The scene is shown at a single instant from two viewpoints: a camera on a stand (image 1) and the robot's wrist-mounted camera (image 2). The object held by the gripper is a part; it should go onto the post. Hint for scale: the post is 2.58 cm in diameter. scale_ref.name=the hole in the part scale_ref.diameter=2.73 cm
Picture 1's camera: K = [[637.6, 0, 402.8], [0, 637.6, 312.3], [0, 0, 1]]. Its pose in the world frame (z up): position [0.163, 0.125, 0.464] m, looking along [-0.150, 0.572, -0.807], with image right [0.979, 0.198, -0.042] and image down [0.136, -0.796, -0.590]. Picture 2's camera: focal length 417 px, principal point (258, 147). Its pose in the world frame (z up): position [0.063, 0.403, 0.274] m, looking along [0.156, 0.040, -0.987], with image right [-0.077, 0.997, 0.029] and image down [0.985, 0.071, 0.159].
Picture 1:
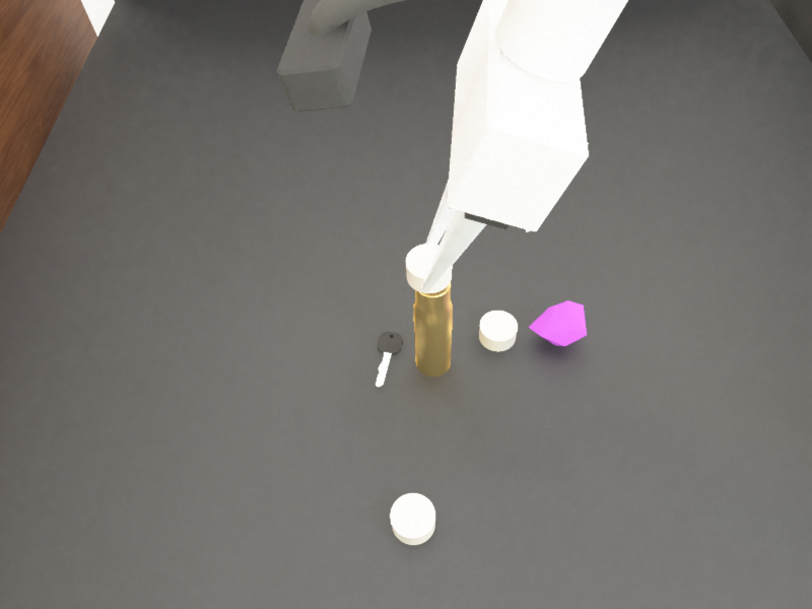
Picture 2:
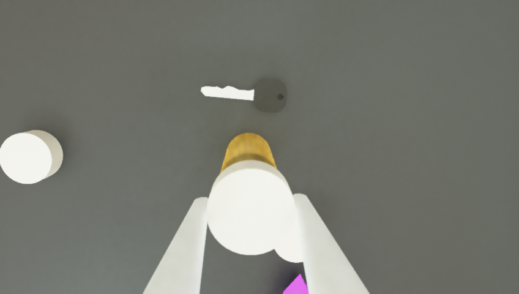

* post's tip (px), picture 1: (432, 282)
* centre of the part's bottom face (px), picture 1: (429, 276)
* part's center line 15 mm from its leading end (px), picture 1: (428, 262)
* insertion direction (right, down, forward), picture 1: [0.04, 0.59, 0.81]
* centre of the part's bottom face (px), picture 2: (250, 199)
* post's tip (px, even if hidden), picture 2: (249, 200)
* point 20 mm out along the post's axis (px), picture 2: (250, 216)
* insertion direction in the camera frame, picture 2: [-0.03, -0.16, 0.99]
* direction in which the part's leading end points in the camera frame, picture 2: [-0.03, -0.16, 0.99]
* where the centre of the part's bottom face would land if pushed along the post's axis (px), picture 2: (250, 194)
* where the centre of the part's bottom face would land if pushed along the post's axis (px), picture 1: (429, 282)

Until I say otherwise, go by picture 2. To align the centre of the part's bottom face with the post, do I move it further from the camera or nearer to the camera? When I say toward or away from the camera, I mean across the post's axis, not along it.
further

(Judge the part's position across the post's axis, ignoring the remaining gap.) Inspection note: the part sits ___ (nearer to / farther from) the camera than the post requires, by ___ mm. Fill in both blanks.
Nearer to, 2.5 mm

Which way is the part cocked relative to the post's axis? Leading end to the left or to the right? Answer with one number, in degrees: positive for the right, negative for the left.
0.0
